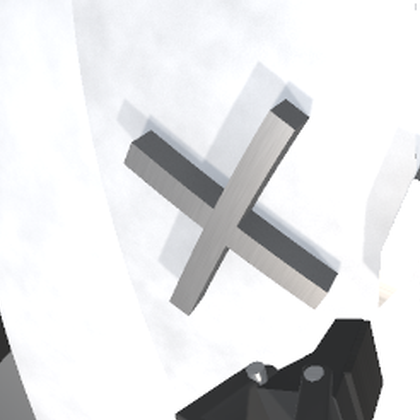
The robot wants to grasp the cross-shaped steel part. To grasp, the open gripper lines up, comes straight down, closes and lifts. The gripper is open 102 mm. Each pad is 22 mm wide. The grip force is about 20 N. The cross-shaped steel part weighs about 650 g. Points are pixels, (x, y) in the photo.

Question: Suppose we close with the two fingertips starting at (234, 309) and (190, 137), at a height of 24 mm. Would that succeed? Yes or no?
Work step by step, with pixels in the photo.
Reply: Way in: clear.
Between the pads: nothing. They close 5 mm short of it.
Answer: No
